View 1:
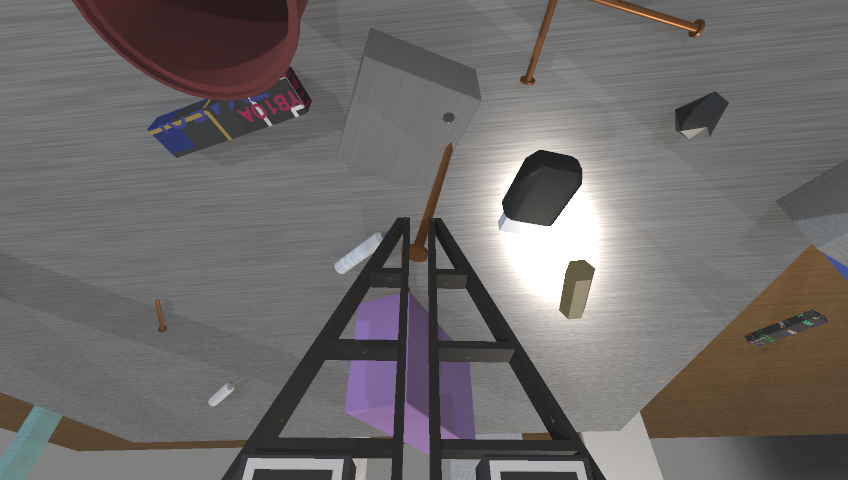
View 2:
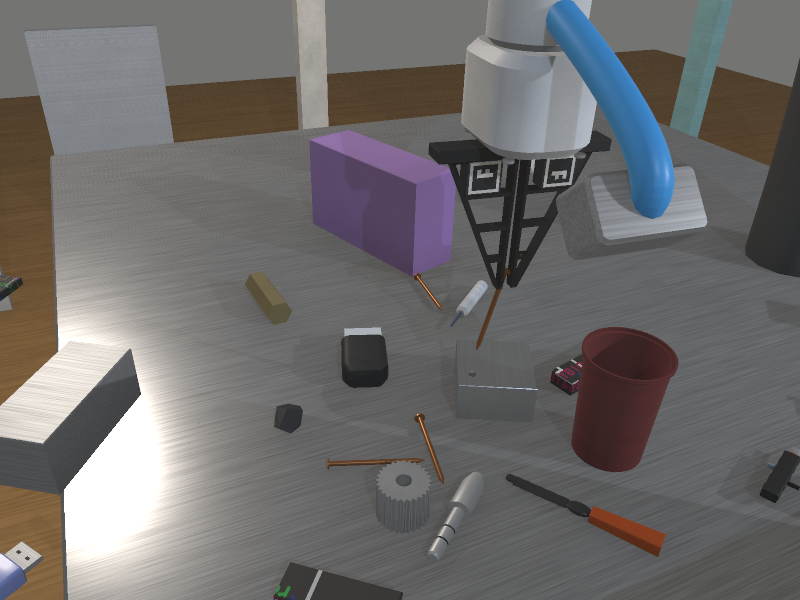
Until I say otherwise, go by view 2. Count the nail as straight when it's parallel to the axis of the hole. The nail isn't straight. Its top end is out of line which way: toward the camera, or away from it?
away

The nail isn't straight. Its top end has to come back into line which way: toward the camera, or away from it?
toward

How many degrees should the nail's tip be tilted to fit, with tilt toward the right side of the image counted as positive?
12°

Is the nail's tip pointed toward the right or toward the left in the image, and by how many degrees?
Toward the left, 12°

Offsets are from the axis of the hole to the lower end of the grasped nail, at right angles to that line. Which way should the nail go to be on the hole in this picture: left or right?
left

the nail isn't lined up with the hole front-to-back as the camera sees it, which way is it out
forward, toward the camera

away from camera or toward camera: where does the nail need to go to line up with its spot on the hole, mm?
away from camera, 1 mm
